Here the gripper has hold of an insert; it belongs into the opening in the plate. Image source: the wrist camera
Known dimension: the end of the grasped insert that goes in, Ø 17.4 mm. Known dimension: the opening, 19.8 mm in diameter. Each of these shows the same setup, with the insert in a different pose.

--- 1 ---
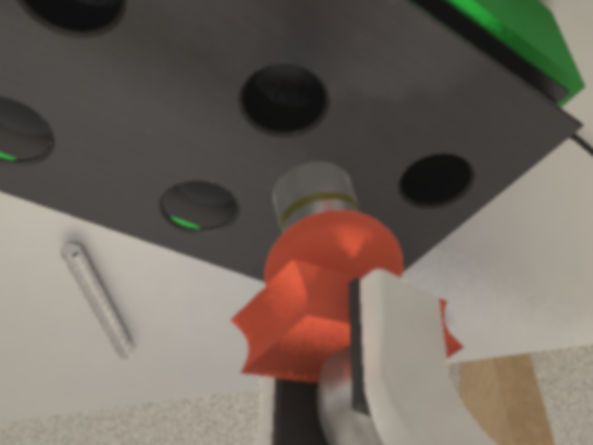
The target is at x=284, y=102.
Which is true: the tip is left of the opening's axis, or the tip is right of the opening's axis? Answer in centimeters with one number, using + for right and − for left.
0.44
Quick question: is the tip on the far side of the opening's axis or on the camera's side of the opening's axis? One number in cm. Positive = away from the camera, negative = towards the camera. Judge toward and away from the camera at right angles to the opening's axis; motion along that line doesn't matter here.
0.28
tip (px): x=310, y=188

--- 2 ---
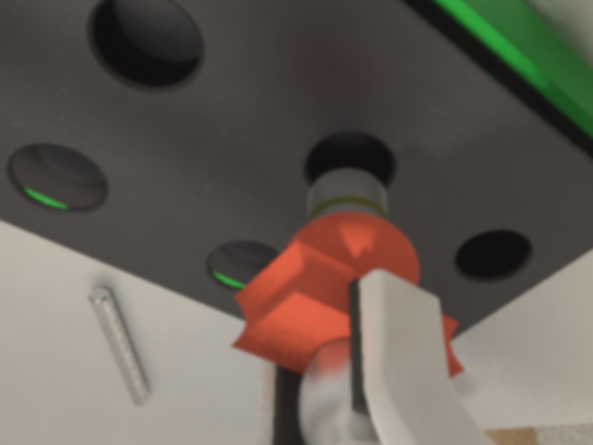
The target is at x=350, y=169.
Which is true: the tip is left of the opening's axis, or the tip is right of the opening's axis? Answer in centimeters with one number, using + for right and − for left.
-0.10
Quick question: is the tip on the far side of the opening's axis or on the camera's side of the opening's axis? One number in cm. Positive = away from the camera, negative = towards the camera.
0.21
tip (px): x=347, y=196

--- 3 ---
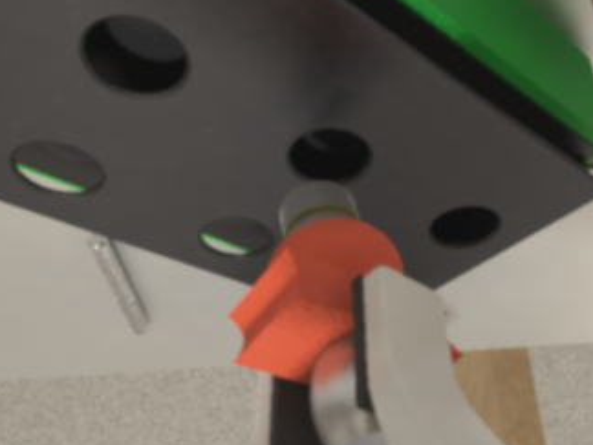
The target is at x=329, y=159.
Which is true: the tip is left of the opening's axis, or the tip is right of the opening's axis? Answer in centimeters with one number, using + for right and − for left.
-0.35
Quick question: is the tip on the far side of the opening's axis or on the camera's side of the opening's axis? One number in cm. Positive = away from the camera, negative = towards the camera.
-0.36
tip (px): x=317, y=209

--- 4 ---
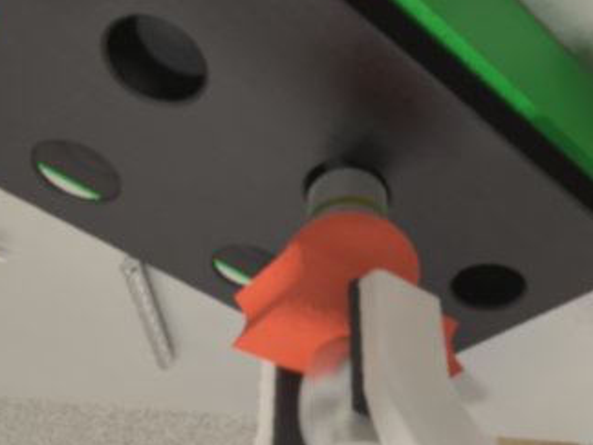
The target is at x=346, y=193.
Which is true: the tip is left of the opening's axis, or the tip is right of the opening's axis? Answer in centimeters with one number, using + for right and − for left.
0.02
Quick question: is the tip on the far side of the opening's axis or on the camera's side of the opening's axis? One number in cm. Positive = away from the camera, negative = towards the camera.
-0.50
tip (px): x=347, y=196

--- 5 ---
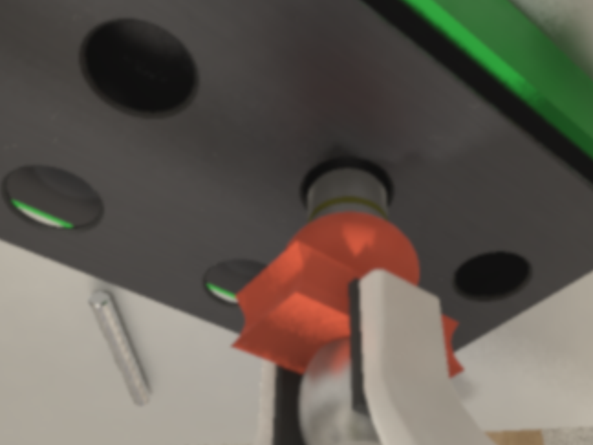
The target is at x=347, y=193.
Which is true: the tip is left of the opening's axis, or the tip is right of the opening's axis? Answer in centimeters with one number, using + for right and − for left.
0.00
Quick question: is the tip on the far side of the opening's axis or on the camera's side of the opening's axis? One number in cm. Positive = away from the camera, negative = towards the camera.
0.00
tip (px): x=347, y=196

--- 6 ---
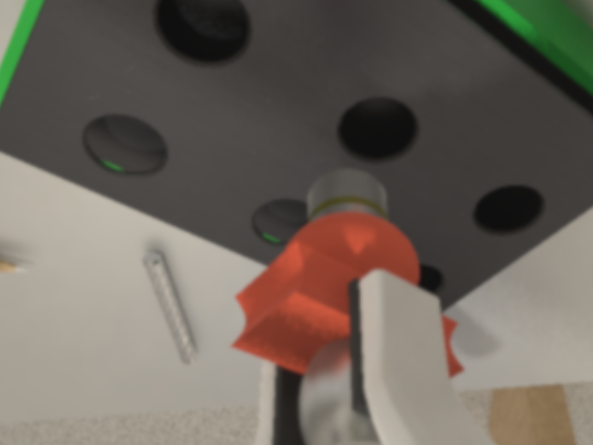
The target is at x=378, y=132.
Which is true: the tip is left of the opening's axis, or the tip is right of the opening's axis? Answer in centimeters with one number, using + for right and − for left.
-0.83
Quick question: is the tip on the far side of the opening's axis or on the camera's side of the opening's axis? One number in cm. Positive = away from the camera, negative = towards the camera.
-0.68
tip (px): x=347, y=196

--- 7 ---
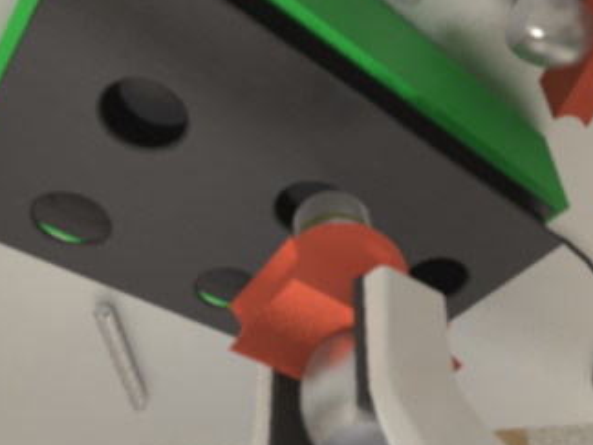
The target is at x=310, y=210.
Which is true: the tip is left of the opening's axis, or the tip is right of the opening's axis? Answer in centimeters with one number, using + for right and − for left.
0.52
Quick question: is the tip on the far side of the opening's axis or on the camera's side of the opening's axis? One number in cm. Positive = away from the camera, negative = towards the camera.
-2.03
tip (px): x=331, y=220

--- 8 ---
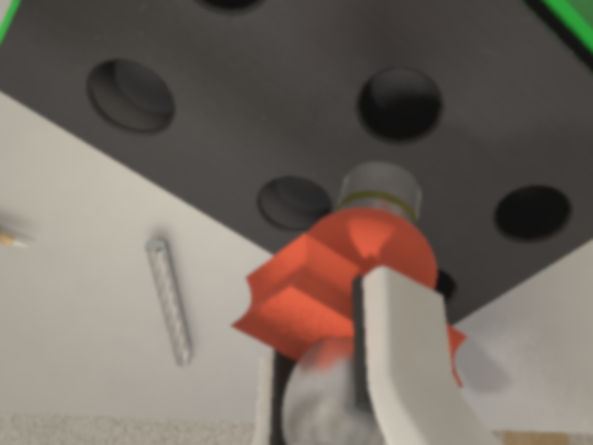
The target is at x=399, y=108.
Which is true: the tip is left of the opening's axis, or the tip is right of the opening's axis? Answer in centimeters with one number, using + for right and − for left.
-0.29
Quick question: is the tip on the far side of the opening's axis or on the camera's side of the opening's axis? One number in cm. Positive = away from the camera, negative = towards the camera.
0.40
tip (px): x=382, y=189
